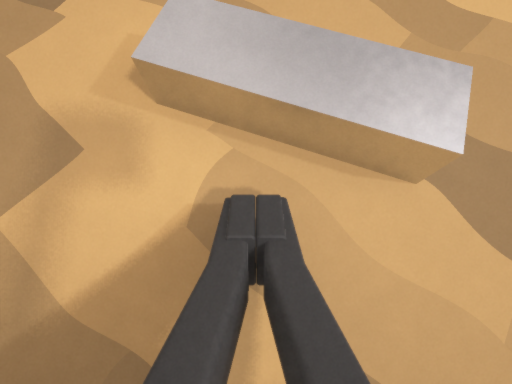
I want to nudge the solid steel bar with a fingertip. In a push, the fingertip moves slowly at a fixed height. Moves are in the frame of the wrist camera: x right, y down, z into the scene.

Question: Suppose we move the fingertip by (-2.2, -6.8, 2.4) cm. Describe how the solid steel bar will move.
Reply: It slides, and turns clockwise by about 25° (seen from above).
